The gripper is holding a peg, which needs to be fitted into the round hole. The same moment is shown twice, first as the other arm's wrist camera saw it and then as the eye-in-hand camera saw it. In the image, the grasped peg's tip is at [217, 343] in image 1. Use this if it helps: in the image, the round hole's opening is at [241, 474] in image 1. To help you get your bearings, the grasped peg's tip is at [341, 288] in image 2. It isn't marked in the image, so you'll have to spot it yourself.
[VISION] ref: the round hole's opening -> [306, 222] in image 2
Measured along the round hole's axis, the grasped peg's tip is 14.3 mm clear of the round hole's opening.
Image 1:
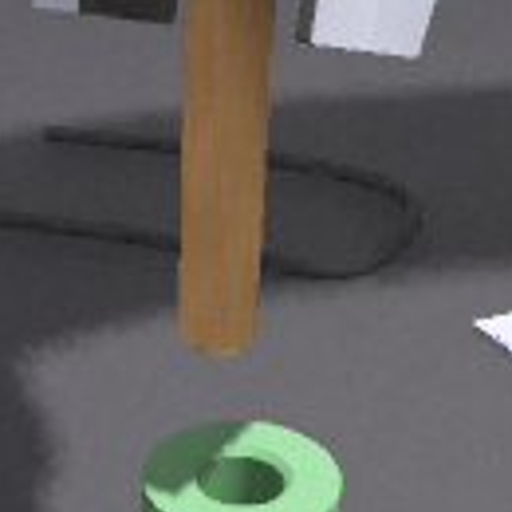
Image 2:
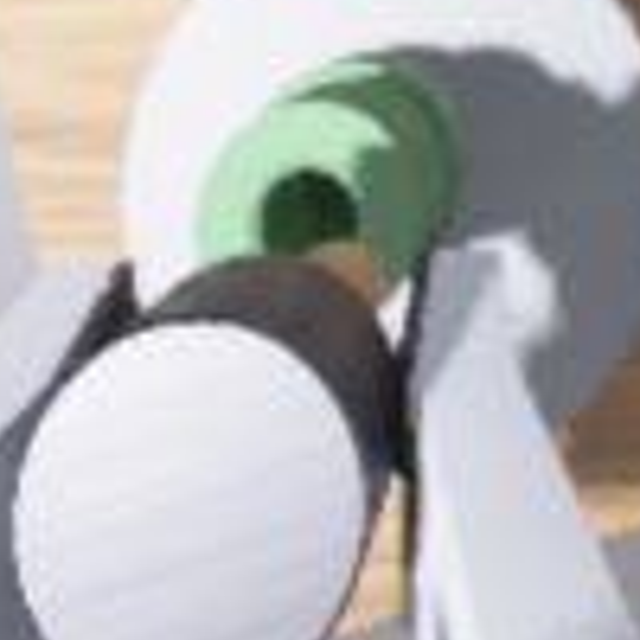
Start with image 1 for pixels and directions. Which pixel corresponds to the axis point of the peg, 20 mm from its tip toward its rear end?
[223, 176]

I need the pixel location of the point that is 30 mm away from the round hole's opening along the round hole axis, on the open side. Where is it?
[254, 237]

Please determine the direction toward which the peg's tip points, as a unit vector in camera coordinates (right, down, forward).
[0.00, 0.83, 0.55]

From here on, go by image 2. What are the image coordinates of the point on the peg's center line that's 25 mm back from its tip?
[300, 349]

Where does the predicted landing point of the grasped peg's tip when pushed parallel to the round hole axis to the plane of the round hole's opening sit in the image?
[359, 261]

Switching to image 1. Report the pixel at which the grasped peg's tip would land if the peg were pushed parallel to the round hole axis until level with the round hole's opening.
[213, 445]

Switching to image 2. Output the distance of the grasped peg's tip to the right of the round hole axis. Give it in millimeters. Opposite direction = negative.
6

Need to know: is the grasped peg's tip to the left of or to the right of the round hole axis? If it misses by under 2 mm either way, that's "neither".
right

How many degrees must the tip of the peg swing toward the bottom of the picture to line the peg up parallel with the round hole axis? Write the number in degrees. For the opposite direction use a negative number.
0.0

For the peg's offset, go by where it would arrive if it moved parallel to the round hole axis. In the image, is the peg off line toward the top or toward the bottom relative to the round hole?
Toward the bottom

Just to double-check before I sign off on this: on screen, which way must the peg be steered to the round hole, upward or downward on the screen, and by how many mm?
Upward, 4 mm
